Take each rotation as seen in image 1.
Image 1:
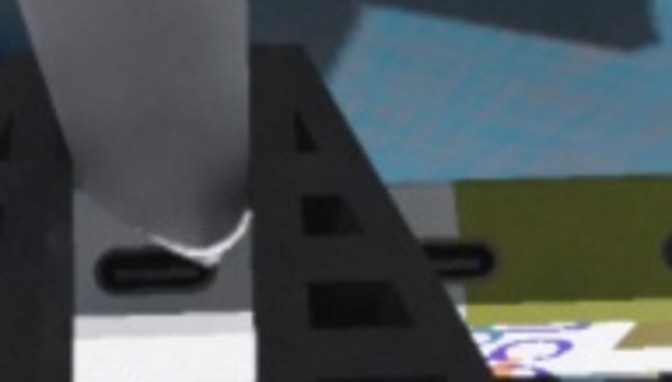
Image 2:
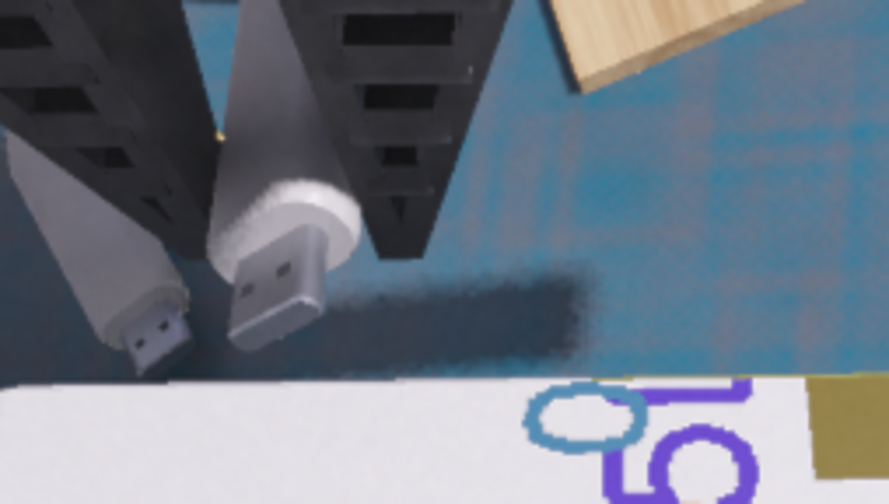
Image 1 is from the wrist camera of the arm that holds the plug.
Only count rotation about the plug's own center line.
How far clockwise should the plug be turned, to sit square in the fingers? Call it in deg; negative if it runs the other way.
-31

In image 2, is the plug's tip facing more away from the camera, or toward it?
toward
